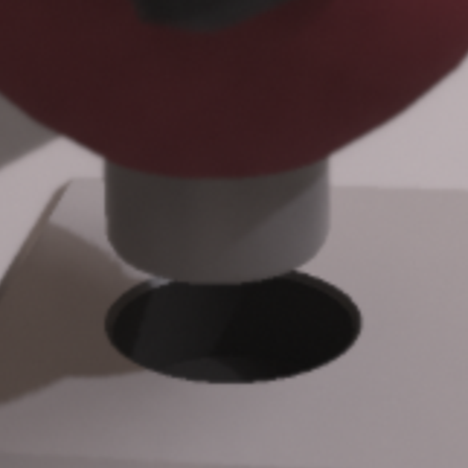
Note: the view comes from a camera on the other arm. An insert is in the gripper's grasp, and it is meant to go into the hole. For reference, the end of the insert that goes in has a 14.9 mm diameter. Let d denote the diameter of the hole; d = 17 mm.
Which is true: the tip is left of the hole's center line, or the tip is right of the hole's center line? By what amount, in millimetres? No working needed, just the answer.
Left, 1.0 mm
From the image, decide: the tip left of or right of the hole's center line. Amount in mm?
Left, 1.0 mm
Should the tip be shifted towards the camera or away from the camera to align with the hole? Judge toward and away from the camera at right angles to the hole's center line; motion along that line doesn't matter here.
Away
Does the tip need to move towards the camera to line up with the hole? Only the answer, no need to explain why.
No
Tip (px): (217, 237)
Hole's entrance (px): (233, 318)
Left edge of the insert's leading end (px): (112, 238)
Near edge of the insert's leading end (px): (217, 284)
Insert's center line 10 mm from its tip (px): (216, 96)
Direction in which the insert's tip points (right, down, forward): [0.00, 0.94, 0.33]
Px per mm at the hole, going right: 14.2
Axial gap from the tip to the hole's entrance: 7.3 mm
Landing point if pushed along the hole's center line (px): (219, 333)
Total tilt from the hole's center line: 0°
